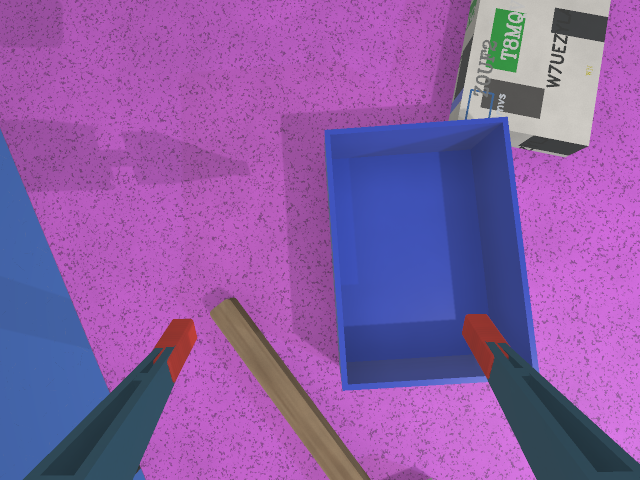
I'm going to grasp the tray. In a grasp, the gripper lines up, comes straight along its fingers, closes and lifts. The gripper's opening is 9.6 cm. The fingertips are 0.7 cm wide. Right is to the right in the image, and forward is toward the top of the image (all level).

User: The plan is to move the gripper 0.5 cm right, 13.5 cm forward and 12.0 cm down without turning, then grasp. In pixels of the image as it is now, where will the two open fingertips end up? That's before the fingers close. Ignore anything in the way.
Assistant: [270, 120] and [397, 116]

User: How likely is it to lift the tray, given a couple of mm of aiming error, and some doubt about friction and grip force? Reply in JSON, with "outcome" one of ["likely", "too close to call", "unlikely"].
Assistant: {"outcome": "unlikely"}

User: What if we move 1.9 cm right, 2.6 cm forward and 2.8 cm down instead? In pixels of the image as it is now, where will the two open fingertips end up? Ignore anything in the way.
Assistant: [264, 259] and [478, 255]

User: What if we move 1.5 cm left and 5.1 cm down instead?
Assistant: [207, 311] and [393, 307]

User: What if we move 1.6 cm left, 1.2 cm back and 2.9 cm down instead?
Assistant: [185, 345] and [400, 341]

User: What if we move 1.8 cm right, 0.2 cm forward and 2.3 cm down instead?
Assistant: [259, 315] and [483, 311]

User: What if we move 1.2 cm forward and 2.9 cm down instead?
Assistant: [222, 290] and [435, 286]

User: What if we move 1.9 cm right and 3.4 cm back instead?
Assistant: [246, 427] and [522, 425]

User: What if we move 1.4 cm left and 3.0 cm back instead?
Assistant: [152, 413] and [424, 410]

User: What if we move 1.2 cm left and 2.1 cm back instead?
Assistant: [161, 389] and [432, 385]
